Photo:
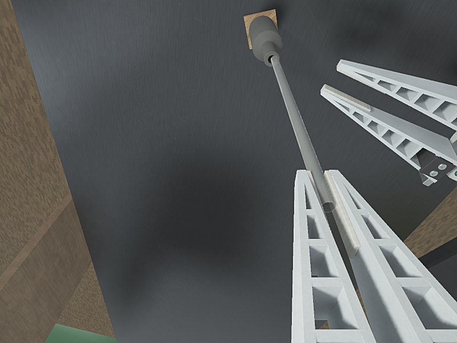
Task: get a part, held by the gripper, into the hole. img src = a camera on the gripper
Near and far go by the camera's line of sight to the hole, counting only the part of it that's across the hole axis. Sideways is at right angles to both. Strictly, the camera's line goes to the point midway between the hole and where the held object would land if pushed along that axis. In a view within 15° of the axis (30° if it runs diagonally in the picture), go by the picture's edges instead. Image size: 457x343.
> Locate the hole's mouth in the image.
[272, 59]
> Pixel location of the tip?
[274, 59]
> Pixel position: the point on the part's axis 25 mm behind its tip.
[278, 70]
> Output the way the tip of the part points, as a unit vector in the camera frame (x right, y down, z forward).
[0.00, -0.63, 0.78]
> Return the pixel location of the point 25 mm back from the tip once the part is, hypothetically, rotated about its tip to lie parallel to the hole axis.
[278, 70]
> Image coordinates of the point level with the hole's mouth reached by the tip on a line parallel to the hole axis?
[272, 54]
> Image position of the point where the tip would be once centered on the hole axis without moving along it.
[273, 64]
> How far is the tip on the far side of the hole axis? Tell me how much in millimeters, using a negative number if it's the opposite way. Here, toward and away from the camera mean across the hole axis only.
-3.3
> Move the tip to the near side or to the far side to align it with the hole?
Far side
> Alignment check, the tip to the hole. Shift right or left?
Left
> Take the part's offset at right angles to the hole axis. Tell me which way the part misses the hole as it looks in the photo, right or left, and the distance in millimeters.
Right, 2.0 millimeters
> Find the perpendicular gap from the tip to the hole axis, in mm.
3.9
